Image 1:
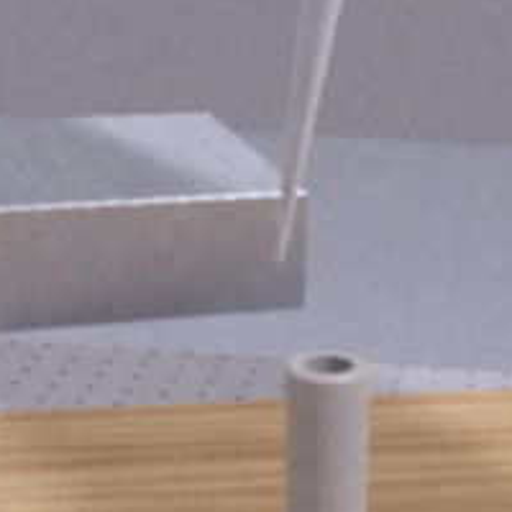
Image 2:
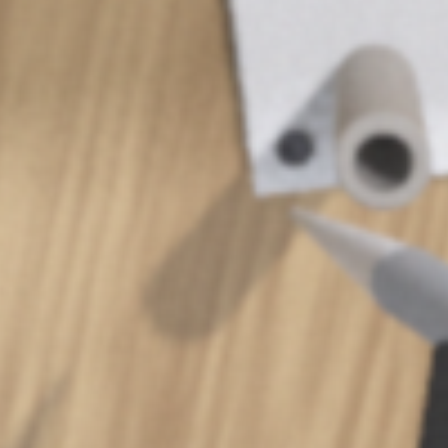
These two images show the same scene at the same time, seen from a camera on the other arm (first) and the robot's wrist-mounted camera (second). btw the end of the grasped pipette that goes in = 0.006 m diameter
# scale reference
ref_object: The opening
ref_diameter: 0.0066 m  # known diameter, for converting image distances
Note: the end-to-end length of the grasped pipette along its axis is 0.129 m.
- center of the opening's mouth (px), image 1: x=328, y=364
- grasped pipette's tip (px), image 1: x=277, y=260
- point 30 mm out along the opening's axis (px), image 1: x=332, y=125
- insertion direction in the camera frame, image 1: [-0.05, 0.92, 0.38]
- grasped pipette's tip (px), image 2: x=294, y=214
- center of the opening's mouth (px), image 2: x=383, y=162
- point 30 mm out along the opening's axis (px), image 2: x=389, y=218
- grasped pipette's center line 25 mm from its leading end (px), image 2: x=344, y=244
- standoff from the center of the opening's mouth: 11.1 mm
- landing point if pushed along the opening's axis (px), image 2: x=295, y=193
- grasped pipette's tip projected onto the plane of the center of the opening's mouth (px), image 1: x=276, y=343

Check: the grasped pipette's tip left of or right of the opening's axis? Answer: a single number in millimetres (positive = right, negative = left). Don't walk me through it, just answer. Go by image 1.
-6.5

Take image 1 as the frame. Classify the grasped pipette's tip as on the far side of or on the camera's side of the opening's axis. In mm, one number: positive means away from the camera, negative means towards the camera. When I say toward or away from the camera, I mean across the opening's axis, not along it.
7.4

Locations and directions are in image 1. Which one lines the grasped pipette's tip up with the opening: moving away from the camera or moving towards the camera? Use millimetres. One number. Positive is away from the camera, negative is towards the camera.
-7.4

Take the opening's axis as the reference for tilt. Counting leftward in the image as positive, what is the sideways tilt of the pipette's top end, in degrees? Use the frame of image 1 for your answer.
-8.5°

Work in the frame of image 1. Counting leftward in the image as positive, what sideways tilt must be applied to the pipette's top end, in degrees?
8.5°

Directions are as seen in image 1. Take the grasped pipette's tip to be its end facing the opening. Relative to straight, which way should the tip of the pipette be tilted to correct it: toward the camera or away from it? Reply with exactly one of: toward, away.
toward

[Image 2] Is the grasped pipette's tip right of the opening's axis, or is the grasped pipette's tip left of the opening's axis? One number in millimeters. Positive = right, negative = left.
-9.4

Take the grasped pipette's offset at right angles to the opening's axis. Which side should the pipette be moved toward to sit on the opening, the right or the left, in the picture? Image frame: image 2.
right

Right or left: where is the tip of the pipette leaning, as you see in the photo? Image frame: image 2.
left

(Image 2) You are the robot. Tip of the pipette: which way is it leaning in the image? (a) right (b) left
b
